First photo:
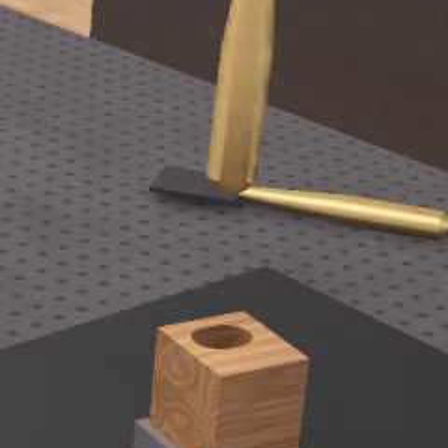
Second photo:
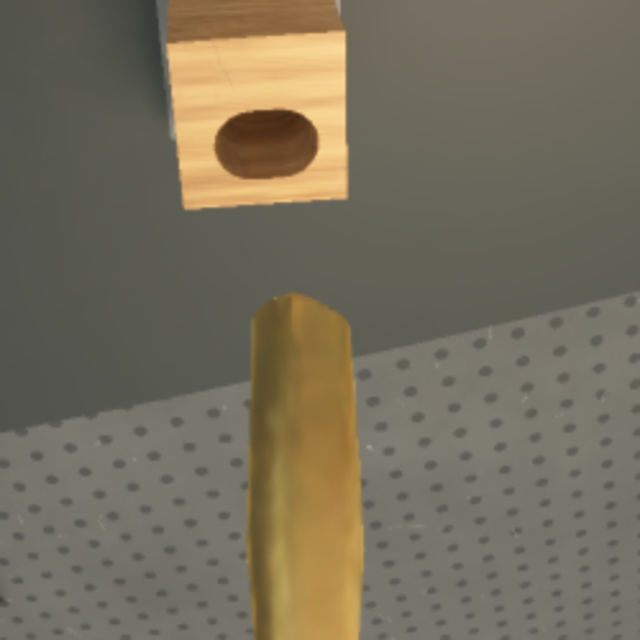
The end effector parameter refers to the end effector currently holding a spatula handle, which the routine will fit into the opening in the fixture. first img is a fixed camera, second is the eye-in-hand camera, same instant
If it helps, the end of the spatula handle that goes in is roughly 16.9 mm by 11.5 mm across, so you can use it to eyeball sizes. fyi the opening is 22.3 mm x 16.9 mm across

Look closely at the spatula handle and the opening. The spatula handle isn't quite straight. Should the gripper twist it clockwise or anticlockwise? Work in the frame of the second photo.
anticlockwise

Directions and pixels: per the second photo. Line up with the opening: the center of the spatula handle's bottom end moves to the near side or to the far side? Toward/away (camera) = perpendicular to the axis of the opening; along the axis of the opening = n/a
Near side

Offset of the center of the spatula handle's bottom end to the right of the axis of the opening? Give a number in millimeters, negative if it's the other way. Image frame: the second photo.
2.3

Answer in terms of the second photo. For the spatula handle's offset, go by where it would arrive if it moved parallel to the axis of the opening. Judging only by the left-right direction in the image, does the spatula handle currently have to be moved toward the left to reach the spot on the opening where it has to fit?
Yes

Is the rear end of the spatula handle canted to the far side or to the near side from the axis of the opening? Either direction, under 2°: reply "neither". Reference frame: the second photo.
Far side

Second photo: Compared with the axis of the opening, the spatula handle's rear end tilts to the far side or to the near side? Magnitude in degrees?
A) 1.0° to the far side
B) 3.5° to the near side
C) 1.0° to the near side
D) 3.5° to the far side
D

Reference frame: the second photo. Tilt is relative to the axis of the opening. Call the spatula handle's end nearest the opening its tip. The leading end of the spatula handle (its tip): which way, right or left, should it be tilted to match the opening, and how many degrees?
Left, 4.3°
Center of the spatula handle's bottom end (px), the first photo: x=230, y=188
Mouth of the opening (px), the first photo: x=222, y=336
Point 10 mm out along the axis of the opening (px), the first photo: x=224, y=310
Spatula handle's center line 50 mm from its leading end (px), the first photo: x=248, y=42
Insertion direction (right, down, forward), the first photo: [-0.06, 0.92, 0.38]
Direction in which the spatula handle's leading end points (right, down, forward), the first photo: [-0.09, 0.95, 0.29]
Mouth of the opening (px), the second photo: x=266, y=145
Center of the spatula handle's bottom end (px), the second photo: x=301, y=311
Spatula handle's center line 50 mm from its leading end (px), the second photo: x=305, y=561
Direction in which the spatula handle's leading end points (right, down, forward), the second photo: [0.05, -0.66, 0.75]
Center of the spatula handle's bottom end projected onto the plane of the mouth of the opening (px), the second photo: x=278, y=148
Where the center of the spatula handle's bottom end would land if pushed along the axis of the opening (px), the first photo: x=214, y=336

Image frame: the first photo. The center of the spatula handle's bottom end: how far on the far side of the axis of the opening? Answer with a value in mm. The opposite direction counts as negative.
-0.6

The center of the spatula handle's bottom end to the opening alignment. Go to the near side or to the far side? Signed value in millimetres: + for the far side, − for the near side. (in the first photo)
0.6

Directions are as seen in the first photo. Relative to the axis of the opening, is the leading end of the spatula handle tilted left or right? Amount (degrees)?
Left, 1.1°
